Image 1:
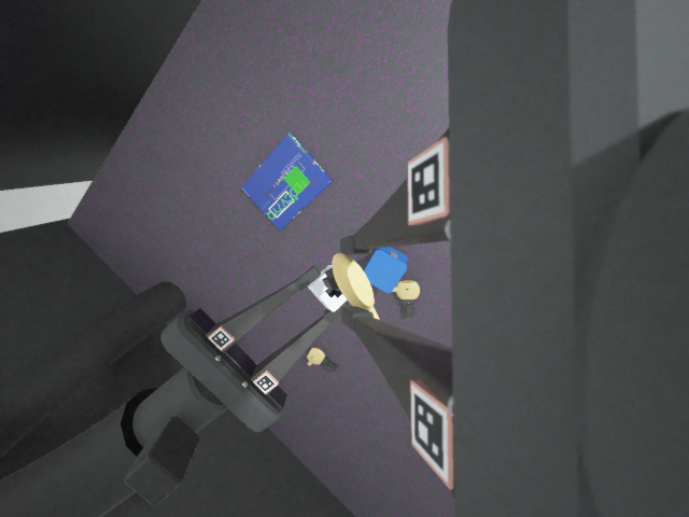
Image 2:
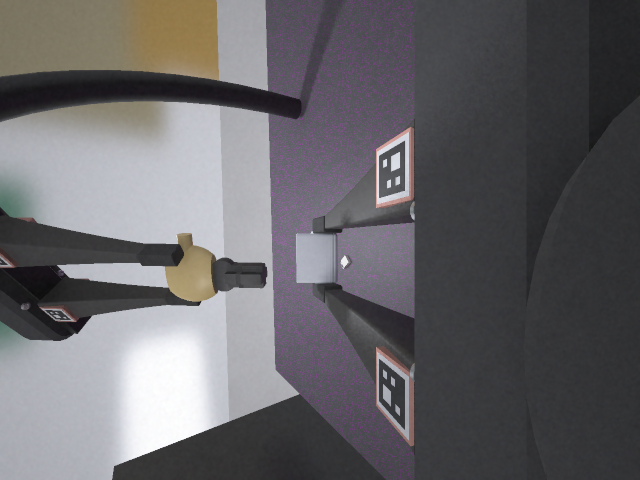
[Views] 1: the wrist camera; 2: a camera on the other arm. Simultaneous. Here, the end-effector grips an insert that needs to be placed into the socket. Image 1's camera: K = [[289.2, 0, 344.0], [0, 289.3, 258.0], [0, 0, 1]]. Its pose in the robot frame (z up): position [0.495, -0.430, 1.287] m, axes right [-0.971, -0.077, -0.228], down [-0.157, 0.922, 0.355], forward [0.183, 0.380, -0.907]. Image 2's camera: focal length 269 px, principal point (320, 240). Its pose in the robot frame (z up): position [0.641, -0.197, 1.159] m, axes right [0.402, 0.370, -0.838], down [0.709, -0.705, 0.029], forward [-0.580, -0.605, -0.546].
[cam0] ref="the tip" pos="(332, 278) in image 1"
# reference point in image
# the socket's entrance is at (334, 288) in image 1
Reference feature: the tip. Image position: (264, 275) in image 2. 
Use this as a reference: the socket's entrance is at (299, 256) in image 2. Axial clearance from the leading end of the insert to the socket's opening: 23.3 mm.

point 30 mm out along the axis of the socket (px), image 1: (344, 291)
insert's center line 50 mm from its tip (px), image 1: (352, 282)
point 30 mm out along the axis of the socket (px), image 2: (254, 256)
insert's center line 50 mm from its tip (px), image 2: (190, 273)
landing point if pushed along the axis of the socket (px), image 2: (300, 275)
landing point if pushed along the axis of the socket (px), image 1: (325, 277)

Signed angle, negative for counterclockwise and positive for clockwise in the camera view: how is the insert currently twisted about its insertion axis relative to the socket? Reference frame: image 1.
14°

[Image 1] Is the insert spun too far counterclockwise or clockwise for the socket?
Clockwise

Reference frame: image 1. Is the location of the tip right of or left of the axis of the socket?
left

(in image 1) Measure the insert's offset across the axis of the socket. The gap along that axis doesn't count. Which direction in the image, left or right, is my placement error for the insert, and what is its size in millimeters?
Left, 8.0 mm

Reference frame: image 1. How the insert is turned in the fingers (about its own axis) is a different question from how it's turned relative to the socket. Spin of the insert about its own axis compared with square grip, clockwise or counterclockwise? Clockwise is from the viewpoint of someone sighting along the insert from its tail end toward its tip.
counterclockwise

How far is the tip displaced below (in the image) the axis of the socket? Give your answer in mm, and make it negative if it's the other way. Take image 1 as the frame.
-9.2

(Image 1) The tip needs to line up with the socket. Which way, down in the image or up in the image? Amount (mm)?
down, 9.2 mm

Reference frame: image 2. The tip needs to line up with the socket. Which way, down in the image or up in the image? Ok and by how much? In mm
up, 12.1 mm

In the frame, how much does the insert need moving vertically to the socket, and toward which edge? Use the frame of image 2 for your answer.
12.1 mm, toward the top edge

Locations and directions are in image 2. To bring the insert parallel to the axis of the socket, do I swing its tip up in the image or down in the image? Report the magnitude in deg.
up, 1°
